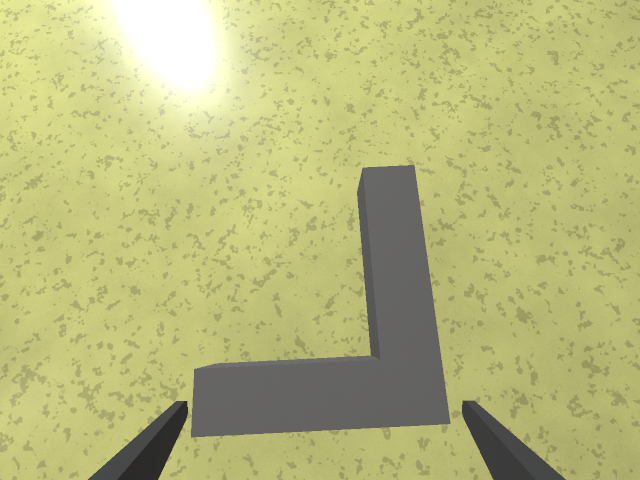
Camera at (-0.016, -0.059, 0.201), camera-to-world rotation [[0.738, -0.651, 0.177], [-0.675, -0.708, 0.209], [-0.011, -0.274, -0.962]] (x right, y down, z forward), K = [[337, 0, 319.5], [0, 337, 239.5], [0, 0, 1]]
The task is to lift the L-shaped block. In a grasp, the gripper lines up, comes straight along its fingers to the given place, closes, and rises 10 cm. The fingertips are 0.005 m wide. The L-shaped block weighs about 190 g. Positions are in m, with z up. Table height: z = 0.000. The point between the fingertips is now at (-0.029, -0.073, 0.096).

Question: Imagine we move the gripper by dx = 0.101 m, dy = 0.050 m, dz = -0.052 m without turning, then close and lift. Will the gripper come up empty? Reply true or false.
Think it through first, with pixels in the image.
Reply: Open fingertips: (326, 163) and (477, 161)
Their height above the table: 0.044 m
Way in: clear.
Between the pads: nothing. They close 0.011 m short of it.
Answer: true

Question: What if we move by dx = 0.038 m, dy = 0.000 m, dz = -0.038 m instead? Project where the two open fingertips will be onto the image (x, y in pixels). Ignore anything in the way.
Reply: (298, 319) and (486, 318)

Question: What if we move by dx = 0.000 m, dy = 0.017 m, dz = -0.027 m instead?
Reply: (189, 355) and (398, 354)

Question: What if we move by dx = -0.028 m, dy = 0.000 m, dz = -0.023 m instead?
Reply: (147, 454) and (380, 453)

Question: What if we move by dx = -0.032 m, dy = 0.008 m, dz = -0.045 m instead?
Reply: (155, 425) and (349, 425)

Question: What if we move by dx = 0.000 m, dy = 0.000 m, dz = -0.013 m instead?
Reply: (203, 398) and (446, 398)

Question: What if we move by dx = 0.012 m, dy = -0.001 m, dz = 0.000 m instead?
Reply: (223, 377) and (492, 376)
